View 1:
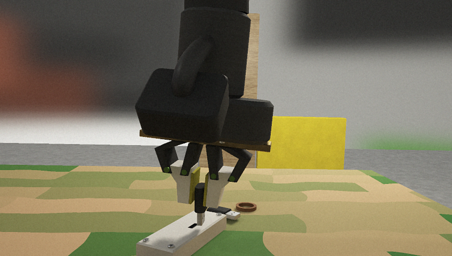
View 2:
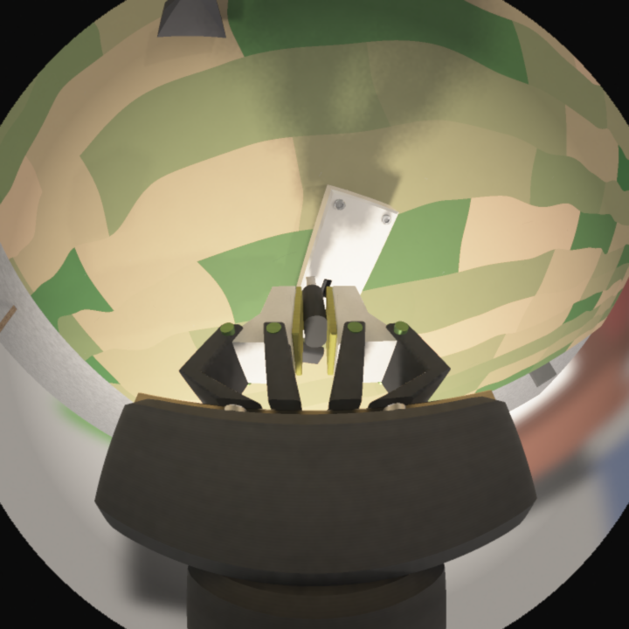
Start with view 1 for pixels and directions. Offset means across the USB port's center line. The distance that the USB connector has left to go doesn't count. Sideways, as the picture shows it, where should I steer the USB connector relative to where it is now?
Further left

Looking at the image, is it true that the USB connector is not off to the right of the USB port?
No

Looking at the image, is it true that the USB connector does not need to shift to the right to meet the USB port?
Yes

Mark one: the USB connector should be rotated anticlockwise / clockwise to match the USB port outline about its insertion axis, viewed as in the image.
clockwise

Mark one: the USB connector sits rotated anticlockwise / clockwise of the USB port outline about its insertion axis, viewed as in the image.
anticlockwise

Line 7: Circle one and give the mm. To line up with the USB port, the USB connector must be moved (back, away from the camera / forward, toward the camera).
Back, away from the camera, 7.4 mm

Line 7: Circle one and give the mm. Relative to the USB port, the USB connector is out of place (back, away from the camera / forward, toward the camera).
Forward, toward the camera, 7.4 mm

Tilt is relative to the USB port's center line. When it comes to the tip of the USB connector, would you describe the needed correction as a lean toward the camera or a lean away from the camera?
Toward

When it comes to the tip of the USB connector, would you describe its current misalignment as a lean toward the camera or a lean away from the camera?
Away

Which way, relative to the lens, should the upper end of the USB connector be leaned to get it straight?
Away from the lens
